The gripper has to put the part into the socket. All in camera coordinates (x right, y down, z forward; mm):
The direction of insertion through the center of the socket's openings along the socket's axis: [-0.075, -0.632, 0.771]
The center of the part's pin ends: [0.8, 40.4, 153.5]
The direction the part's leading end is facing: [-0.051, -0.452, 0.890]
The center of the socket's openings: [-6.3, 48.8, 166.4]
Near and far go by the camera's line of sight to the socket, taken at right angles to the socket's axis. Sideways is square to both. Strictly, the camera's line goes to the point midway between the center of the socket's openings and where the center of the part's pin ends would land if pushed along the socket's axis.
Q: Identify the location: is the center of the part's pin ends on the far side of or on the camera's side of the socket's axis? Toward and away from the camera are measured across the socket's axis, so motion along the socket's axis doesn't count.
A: camera's side
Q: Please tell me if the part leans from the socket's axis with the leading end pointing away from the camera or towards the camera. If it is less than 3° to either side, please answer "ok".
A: away
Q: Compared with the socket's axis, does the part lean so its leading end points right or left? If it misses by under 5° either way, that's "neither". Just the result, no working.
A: neither
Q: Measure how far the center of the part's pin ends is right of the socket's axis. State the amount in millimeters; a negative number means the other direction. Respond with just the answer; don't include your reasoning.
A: 7
